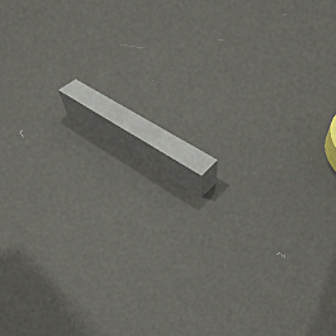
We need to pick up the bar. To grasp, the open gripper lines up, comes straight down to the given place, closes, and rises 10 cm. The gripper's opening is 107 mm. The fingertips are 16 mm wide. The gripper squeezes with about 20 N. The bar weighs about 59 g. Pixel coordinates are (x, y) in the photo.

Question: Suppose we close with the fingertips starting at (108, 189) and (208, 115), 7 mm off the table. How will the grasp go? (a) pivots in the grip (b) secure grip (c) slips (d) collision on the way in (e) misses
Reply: b
